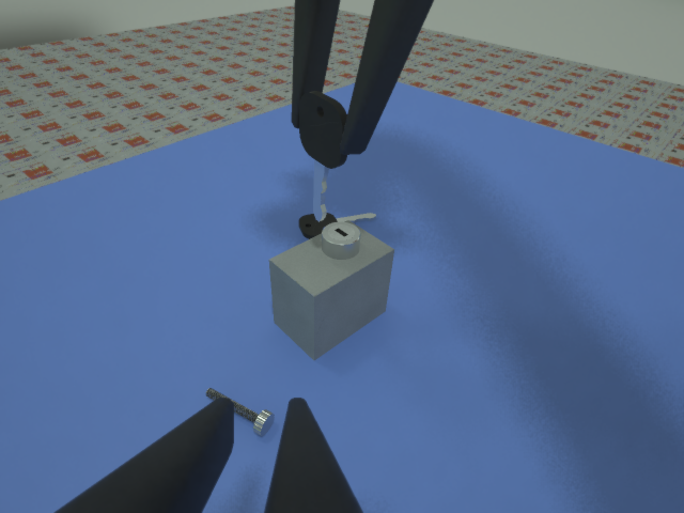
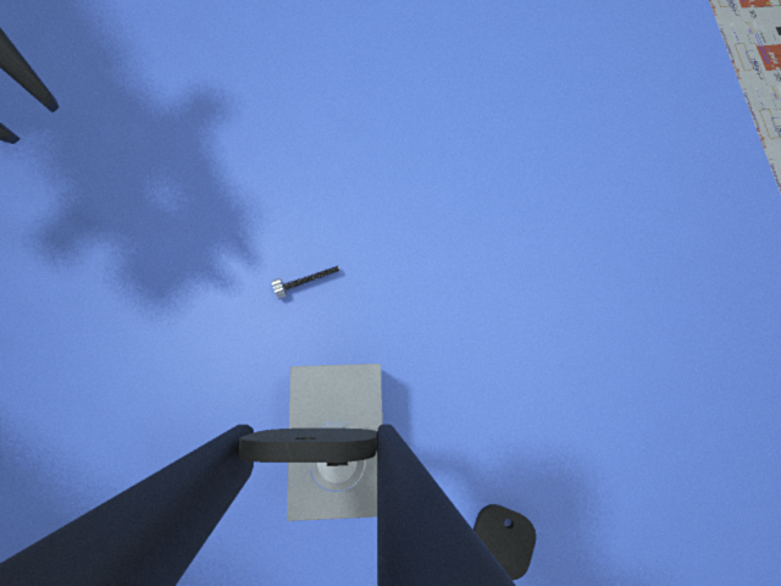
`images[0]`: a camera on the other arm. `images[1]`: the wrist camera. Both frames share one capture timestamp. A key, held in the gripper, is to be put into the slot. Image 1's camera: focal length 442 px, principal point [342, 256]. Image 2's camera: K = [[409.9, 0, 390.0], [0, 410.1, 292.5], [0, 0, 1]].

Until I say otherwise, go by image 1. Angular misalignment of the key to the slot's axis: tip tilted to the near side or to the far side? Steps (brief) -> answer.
If it were straight, the key would be seen about 56° from end-on
It's seen about 54° from end-on
Its back end leans 56 - 54 = 2° to the near side, so its tip points to the far side
Answer: Far side

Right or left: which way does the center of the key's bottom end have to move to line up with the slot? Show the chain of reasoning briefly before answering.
Tip at [319, 219], slot at [341, 232]
Gap along the axis ≈ 11.4 mm
Pushed straight in, it lands at [319, 240]
Its miss has a component of 21.7 px left
Scale that way ≈ 2.2 px/mm
Offset = 21.7 / 2.2 = 9.9 mm
Answer: Right

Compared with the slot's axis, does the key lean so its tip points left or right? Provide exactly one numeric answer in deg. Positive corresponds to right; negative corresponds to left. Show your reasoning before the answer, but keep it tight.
Tip at [319, 219]
50 mm back along its center line: [323, 106]
If it were straight, that would be at [320, 104]
The difference has a component of 3.2 px right
At about 2.79 px/mm, that's 3.2 / 2.79 = 1.1 mm
Its back end leans asin(1.1 / 50) = 1° that way, so its tip points left
Answer: -1

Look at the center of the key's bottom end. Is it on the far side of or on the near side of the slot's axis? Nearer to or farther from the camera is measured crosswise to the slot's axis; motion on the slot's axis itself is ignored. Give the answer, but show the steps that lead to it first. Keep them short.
Tip at [319, 219], slot at [341, 232]
Gap along the axis ≈ 11.4 mm
Pushed straight in, it lands at [319, 240]
Its miss has a component of 9.1 px to the near side
Scale that way ≈ 1.31 px/mm
Offset = 9.1 / 1.31 = 6.9 mm
Answer: Near side
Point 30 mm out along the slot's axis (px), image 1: [344, 174]
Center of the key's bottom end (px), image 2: [338, 424]
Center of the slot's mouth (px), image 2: [337, 461]
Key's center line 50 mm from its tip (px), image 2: [303, 449]
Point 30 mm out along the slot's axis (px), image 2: [326, 483]
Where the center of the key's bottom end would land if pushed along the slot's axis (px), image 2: [341, 421]

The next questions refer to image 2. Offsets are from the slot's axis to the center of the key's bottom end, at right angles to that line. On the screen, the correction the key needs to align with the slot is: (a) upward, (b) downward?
(b) downward

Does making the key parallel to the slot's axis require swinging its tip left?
Yes

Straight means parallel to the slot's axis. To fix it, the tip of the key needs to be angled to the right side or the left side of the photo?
It needs to be angled to the left side.
